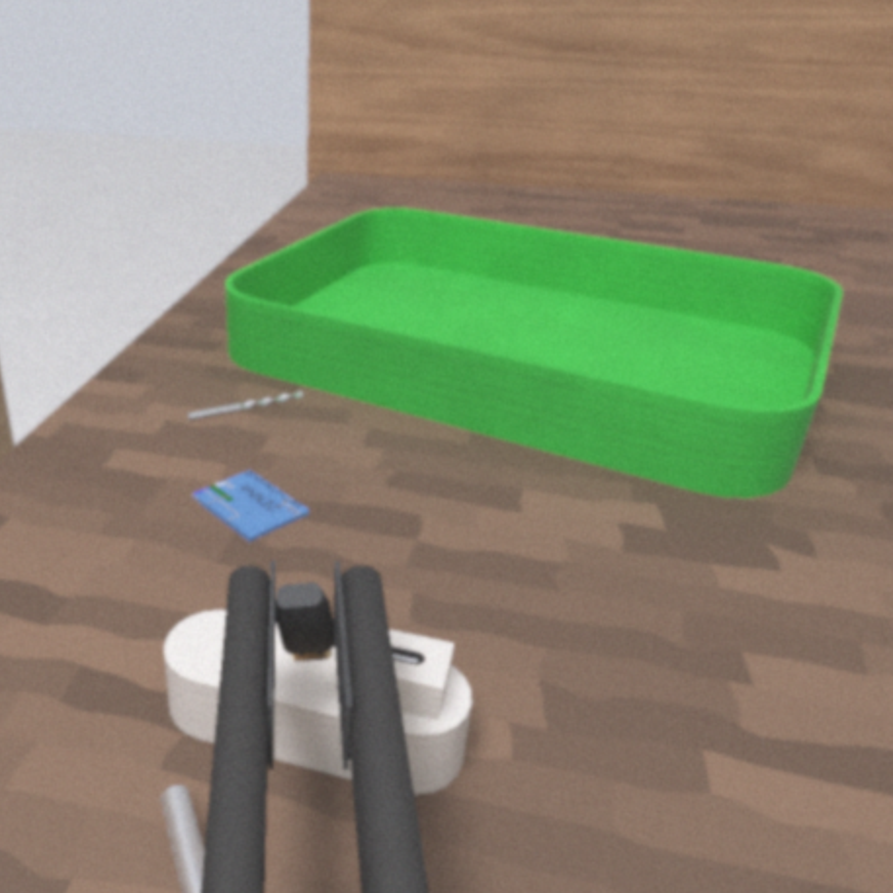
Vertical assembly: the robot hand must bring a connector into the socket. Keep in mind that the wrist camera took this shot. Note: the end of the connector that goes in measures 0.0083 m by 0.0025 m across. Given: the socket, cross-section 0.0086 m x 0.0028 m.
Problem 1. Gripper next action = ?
Swing the connector's tail end 4° to the right and 22° away from the viewer, pivoting on its lower end. Twist it 18° clockwise, as seen from its tail end. Move the connector 18.8 mm to the right and 8.6 mm away from the viewer. Then push it straight in.
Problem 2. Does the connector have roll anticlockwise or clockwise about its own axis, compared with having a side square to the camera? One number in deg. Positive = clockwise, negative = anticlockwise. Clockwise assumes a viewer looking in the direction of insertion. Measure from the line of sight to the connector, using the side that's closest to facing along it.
9
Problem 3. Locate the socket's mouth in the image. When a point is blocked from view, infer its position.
(402, 655)
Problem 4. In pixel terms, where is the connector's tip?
(312, 655)
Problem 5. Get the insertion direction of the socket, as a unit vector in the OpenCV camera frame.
[0.00, 0.86, 0.51]
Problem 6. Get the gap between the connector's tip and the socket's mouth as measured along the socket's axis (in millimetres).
5.9 mm
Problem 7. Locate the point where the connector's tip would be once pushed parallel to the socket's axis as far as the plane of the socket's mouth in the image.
(311, 676)
